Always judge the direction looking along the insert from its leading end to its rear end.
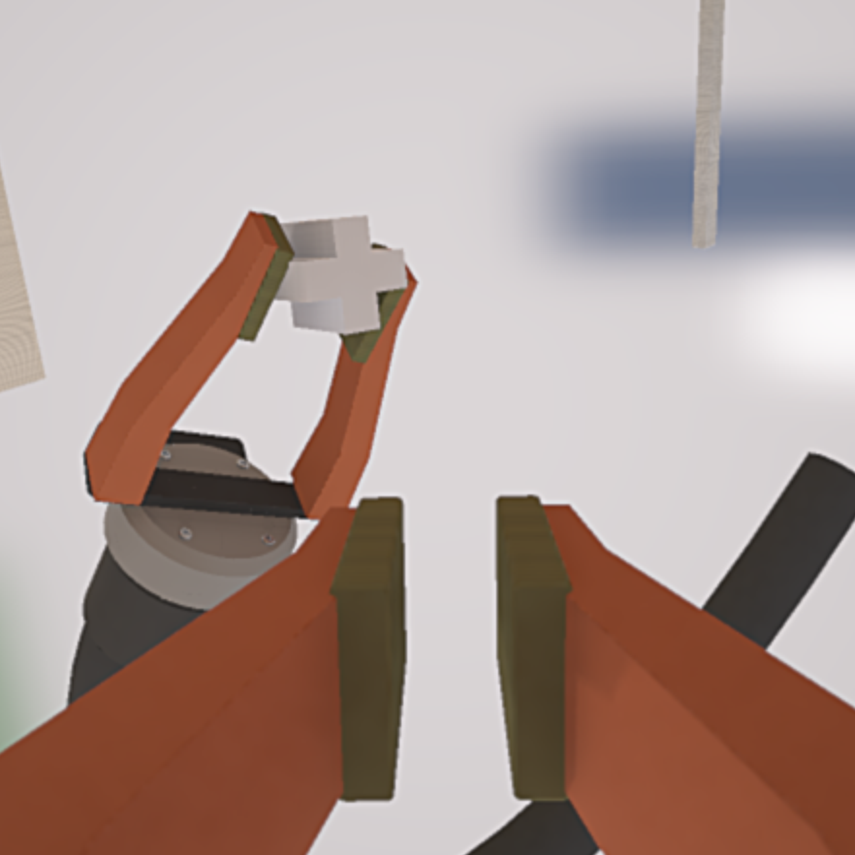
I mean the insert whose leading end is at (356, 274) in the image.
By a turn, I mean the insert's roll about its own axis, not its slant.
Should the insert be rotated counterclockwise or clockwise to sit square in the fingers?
clockwise

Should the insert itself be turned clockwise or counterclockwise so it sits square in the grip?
clockwise

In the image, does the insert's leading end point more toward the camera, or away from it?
toward
